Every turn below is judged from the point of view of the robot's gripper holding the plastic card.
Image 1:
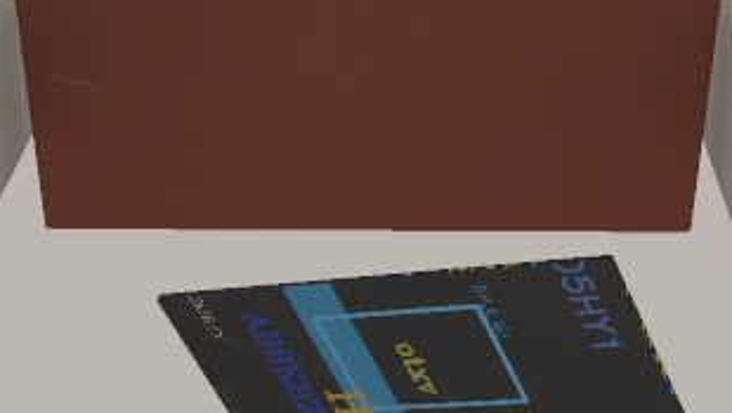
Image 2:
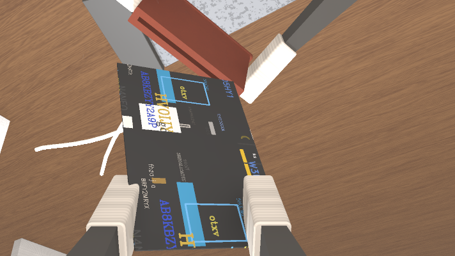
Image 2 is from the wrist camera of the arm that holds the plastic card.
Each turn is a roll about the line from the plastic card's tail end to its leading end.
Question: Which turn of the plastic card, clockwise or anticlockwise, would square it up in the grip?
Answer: anticlockwise
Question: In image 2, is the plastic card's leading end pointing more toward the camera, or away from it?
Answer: away
